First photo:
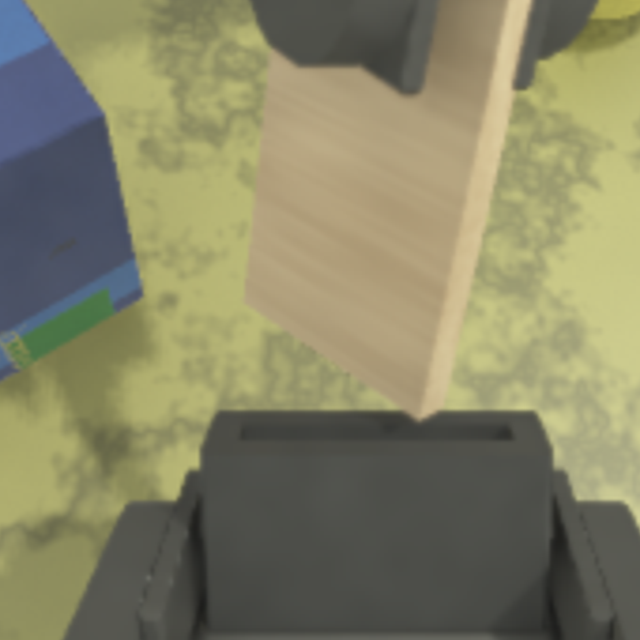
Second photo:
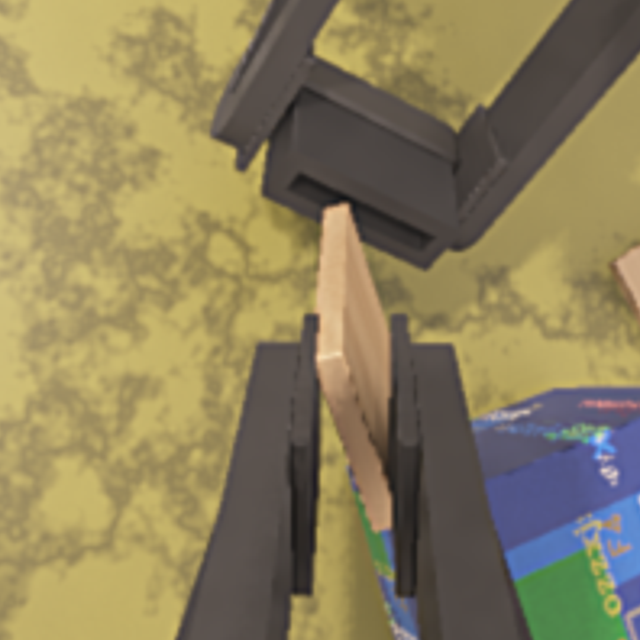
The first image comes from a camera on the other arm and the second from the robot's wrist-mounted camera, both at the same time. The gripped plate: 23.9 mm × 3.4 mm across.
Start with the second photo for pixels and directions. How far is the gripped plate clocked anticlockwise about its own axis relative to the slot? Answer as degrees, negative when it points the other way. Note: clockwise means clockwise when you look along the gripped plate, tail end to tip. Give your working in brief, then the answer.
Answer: Across its tip, its midline runs from (347, 277) to (369, 272)
Matched to the slot, that would run from (352, 283) to (364, 266)
So it's rolled about 42° clockwise
=> -42

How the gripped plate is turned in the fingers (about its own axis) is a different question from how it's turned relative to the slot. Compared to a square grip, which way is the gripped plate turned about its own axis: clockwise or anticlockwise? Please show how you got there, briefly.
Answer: Across its tip, its midline runs from (347, 277) to (369, 272)
Square in the fingers, that would run from (347, 275) to (369, 275)
So it's rolled about 17° anticlockwise
=> anticlockwise

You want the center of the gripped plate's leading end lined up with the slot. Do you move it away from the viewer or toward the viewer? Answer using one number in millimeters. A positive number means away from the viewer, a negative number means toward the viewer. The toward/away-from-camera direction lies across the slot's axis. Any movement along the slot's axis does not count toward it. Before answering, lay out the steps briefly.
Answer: The second photo: tip at (358, 275), slot at (362, 213)
The first photo: tip at (337, 353), slot at (376, 431)
Let g be the gap along the axis, d the offset away from the second photo's camera, and s the offset to the right in the second photo
s ≈ -0.6 mm
In the second photo it looks 9.3 mm out along the axis: 0.65 g + 0.76 d = 9.3
In the first photo it looks 7.4 mm out along the axis: 0.92 g + 0.33 d - 0.2 s = 7.4
Solving: g = 5.1 mm, d = 7.9 mm
=> -7.9

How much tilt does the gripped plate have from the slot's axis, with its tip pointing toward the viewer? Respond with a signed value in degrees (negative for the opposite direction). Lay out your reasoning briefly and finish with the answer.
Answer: Tip at (358, 275)
30 mm back along its center line: (358, 393)
If it were straight, that would be at (358, 446)
The difference has a component of 43.7 px toward the viewer
At about 5.07 px/mm, that's 43.7 / 5.07 = 8.6 mm
Its tail end leans asin(8.6 / 30) = 17° that way, so its tip points away from the viewer
=> -17
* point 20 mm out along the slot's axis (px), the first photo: (376, 213)
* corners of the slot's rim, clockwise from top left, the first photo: (243, 422), (509, 422), (515, 440), (237, 440)
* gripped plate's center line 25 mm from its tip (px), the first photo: (377, 107)
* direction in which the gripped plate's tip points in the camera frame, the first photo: [-0.15, 0.88, 0.46]
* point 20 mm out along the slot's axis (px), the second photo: (362, 311)
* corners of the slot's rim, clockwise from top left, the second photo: (298, 171), (435, 236), (421, 253), (285, 189)
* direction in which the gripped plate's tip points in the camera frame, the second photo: [0.00, -0.32, 0.95]
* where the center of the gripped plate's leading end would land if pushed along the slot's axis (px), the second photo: (358, 252)
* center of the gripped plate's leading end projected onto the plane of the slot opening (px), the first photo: (337, 402)
